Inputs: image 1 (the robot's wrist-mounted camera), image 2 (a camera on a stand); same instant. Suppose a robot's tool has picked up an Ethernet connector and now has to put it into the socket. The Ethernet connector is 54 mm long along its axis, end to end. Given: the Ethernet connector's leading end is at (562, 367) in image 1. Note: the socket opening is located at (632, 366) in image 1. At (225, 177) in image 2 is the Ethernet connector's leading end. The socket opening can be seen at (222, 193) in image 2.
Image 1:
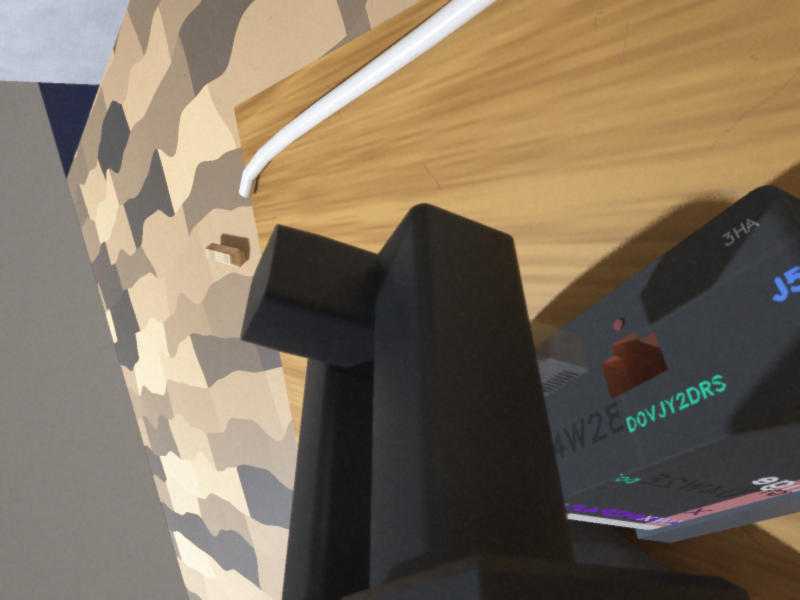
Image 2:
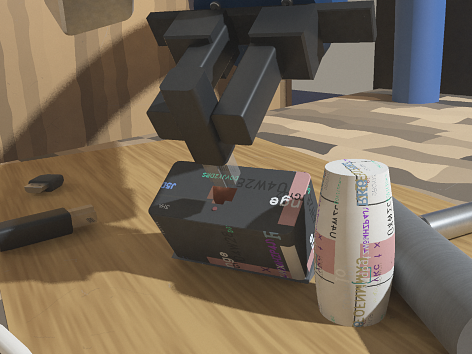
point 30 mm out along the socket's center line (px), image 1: (491, 324)
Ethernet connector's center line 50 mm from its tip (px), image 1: (284, 289)
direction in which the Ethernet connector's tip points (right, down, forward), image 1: [0.89, 0.26, 0.38]
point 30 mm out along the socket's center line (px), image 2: (200, 146)
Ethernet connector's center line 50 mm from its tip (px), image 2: (185, 86)
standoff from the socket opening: 11 mm
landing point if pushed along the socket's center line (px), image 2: (233, 194)
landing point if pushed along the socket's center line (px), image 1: (609, 380)
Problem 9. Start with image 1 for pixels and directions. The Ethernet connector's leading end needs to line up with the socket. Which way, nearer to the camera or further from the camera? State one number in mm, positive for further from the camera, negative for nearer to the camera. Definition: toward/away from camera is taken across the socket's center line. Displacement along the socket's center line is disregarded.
-4
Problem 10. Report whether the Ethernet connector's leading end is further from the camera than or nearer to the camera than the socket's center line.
further
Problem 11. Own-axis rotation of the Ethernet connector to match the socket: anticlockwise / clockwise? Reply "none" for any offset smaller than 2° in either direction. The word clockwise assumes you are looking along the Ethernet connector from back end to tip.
none
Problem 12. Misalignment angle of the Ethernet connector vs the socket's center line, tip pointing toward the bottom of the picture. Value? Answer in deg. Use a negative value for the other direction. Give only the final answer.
0
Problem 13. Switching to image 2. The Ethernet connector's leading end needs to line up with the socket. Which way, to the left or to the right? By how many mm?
left, 4 mm
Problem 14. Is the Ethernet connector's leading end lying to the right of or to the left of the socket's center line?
right
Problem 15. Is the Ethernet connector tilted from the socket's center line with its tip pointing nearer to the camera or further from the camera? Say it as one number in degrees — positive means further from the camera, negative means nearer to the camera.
0
